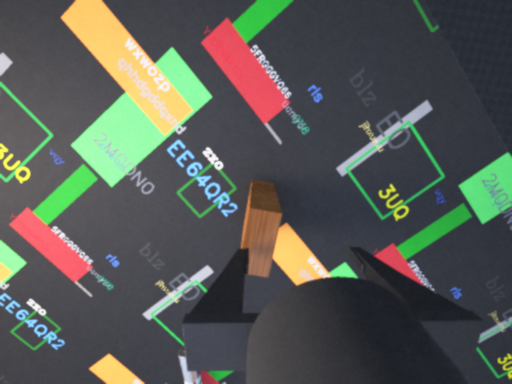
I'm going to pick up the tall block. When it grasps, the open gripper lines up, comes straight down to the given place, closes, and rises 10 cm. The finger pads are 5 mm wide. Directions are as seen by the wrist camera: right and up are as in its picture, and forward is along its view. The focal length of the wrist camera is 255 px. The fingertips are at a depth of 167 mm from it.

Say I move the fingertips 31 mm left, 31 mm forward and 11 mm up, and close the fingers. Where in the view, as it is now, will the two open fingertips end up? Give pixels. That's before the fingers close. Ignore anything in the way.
(210, 227) and (294, 226)

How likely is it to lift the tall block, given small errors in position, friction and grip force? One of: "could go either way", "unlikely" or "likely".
likely

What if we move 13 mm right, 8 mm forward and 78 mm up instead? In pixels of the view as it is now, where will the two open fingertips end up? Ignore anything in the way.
(268, 135) and (362, 134)

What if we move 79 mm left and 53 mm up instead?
(129, 170) and (228, 169)
